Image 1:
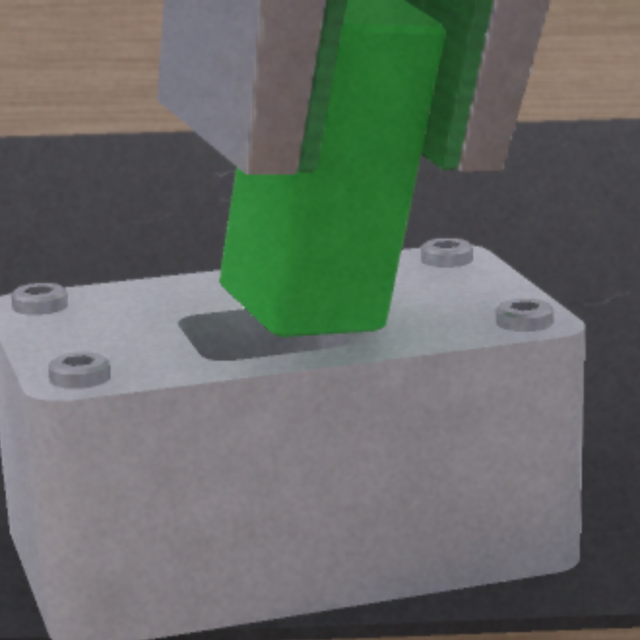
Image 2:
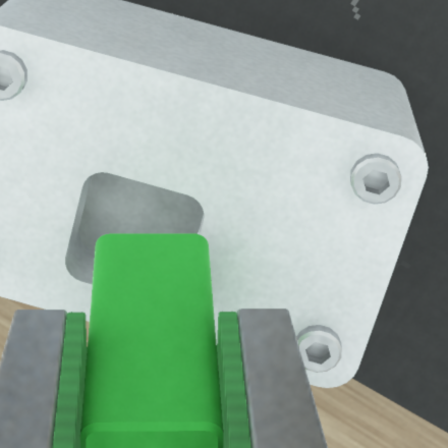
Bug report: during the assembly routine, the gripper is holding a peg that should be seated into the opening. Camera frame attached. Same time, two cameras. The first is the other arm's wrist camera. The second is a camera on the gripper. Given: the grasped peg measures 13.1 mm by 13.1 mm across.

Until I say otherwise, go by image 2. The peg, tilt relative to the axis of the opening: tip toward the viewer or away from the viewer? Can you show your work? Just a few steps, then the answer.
Tip at (152, 276)
20 mm back along its center line: (152, 400)
If it were straight, that would be at (125, 370)
The difference has a component of 22.9 px away from the viewer
At about 8.52 px/mm, that's 22.9 / 8.52 = 2.7 mm
Its rear end leans asin(2.7 / 20) = 8° that way, so its tip points toward the viewer
Answer: toward

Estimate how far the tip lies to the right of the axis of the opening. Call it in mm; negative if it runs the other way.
3.4

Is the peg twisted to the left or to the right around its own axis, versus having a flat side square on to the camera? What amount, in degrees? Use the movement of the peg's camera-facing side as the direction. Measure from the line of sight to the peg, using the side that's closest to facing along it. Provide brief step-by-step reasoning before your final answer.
Across its tip, its midline runs from (101, 276) to (202, 276)
Square to the camera, that would run from (101, 276) to (202, 276)
So it's rolled about 0°
Answer: 0 degrees

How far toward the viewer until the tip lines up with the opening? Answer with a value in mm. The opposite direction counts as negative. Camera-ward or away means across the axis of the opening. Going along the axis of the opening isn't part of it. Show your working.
Image 2: tip at (152, 276), opening at (133, 239)
Image 1: tip at (301, 307), opening at (262, 330)
Let g be the gap along the axis, d the offset away from image 2's camera, and s the offset to the right in image 2
s ≈ 3.4 mm
In image 2 it looks 3.4 mm out along the axis: 0.46 g + 0.89 d - 0.03 s = 3.4
In image 1 it looks 2.1 mm out along the axis: 0.95 g - 0.31 d + 0.06 s = 2.1
Solving: g = 2.8 mm, d = 2.5 mm
Answer: 2.5

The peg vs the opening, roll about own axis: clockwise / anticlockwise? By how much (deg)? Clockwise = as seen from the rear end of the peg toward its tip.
anticlockwise, 13 degrees

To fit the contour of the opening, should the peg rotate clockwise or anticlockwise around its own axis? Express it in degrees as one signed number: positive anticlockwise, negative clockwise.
-13

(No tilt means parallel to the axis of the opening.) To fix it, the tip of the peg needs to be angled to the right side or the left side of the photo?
It needs to be angled to the right side.

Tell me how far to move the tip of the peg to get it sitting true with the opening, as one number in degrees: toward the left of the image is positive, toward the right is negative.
-10°
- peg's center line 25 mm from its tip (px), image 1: (346, 57)
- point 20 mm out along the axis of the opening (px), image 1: (252, 128)
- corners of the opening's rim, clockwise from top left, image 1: (172, 317), (314, 300), (357, 345), (206, 363)
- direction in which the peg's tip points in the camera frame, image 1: [-0.19, 0.85, 0.50]
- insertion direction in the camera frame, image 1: [0.02, 0.90, 0.43]
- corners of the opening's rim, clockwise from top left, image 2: (87, 166), (209, 201), (178, 309), (60, 275)
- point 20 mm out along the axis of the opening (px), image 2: (103, 324)
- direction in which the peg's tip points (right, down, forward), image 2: [-0.02, -0.46, 0.89]
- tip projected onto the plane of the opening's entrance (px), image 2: (155, 265)
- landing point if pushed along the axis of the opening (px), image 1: (302, 334)
